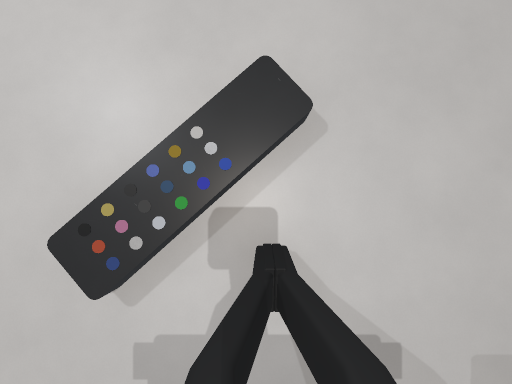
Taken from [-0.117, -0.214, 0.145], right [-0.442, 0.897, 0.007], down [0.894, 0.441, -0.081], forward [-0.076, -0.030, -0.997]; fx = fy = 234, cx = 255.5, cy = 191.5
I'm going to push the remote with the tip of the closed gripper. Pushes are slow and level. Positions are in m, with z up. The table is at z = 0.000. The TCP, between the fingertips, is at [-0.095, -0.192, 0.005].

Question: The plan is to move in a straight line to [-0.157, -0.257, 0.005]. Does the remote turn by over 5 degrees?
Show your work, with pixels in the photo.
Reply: The push goes from [271, 262] to [219, 121].
In the photo, it goes mostly up.
The center of mass is at [188, 174].
The push's line passes right of the center of mass.
Pushing up, right of the center of mass, turns it counterclockwise.
Answer: Yes

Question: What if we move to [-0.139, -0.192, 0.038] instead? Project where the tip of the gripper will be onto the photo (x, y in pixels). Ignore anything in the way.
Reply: [318, 189]

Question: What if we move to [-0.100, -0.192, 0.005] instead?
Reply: [275, 253]
